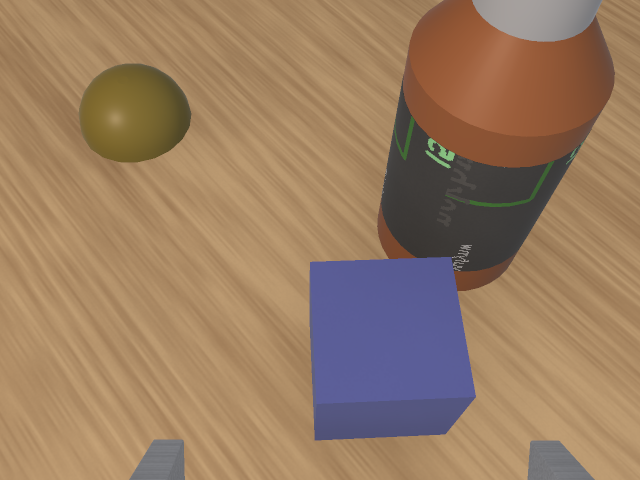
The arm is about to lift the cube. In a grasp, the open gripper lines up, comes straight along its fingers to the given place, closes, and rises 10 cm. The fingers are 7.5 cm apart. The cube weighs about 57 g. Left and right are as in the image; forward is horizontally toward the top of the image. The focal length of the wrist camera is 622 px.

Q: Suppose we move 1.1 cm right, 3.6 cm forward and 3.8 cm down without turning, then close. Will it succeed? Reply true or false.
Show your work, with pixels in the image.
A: Open fingertips: [256, 369] and [505, 371]
Their height above the table: 1.2 cm
Way in: clear.
The fingers overlap it by 3.3 cm from their tips.
Width at the pads: 4.0 cm
Once gripped, the pads press on it head-on.
Weight: about 57 g
Center of mass: [380, 351]
The pads can hold that.
Answer: true

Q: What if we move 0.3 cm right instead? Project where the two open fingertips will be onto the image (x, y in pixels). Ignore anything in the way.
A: [200, 471] and [543, 472]

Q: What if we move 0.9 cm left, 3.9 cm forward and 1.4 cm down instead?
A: [174, 328] and [453, 329]

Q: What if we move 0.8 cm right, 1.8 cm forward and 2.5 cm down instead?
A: [239, 419] and [518, 420]

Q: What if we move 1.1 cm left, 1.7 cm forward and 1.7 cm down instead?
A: [158, 412] and [451, 413]

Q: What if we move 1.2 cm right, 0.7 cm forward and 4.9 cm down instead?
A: [258, 478] and [515, 479]
